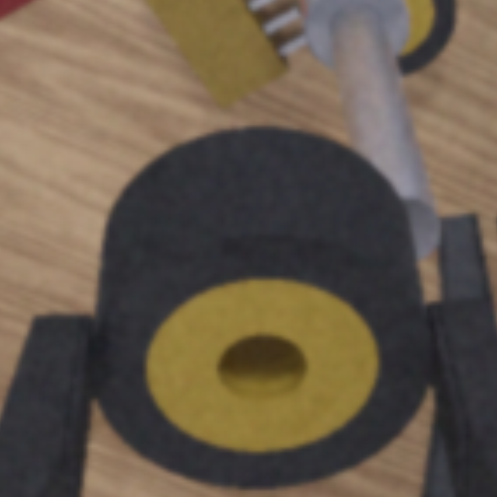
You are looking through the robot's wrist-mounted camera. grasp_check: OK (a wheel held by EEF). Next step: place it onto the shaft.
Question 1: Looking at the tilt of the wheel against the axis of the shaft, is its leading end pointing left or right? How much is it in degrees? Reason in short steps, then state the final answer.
Leading end at (257, 247)
10 mm back along its center line: (260, 311)
If it were straight, that would be at (260, 301)
The difference has a component of 1.5 px left
At about 8.71 px/mm, that's 1.5 / 8.71 = 0.2 mm
Its back end leans asin(0.2 / 10) = 1° that way, so its leading end points right
Answer: 1 deg right

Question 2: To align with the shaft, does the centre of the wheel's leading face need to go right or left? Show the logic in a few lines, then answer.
Leading end at (257, 247), shaft at (403, 231)
Gap along the axis ≈ 2.6 mm
Pushed straight on, it lands at (256, 234)
Its miss has a component of 145.2 px left
Scale that way ≈ 8.07 px/mm
Offset = 145.2 / 8.07 = 18.0 mm
Answer: Right

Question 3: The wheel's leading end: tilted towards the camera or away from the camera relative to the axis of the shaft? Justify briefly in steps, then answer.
If it were straight, the wheel would be seen about 36° from end-on
It's seen about 44° from end-on
Its back end leans 44 - 36 = 8° away from the camera, so its leading end points towards the camera
Answer: Towards

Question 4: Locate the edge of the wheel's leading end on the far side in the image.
(276, 360)

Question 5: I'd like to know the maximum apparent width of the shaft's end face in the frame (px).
77

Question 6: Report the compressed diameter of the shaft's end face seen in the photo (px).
66

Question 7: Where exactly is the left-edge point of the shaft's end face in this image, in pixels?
(364, 236)

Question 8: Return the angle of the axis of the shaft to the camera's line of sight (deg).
36
